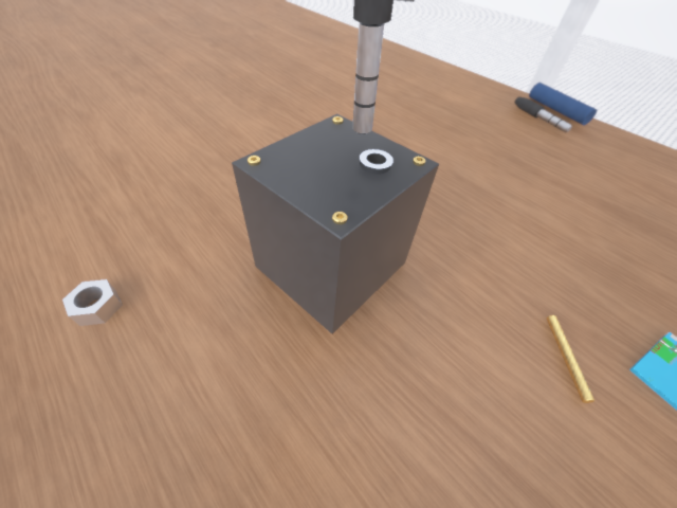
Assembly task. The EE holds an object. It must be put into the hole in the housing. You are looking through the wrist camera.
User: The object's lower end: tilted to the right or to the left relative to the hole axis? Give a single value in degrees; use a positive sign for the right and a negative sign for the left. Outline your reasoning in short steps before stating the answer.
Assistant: Lower end at x=362, y=130
30 mm back along its center line: x=372, y=18
If it were straight, that would be at x=376, y=17
The difference has a component of 3.5 px to the left
At about 4.04 px/mm, that's 3.5 / 4.04 = 0.9 mm
Its upper end leans asin(0.9 / 30) = 2° that way, so its lower end points to the right
Final answer: +2
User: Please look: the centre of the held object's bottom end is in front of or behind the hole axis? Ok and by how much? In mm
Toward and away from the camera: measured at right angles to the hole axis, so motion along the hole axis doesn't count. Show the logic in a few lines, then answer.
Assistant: Lower end at x=362, y=130, hole at x=376, y=158
Gap along the axis ≈ 10.4 mm
Pushed straight in, it lands at x=358, y=159
Its miss has a component of 2.6 px toward the viewer
Scale that way ≈ 1.61 px/mm
Offset = 2.6 / 1.61 = 1.6 mm
Final answer: In front, 1.6 mm
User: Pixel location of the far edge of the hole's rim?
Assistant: x=376, y=153
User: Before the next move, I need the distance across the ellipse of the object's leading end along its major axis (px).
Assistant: 14 px
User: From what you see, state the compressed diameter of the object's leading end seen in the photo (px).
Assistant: 7 px
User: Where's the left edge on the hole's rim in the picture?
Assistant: x=366, y=157
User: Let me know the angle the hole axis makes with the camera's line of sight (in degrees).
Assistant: 58 degrees
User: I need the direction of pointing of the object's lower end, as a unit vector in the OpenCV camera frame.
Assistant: [-0.02, 0.62, 0.78]
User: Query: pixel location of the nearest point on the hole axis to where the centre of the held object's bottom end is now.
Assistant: x=381, y=130
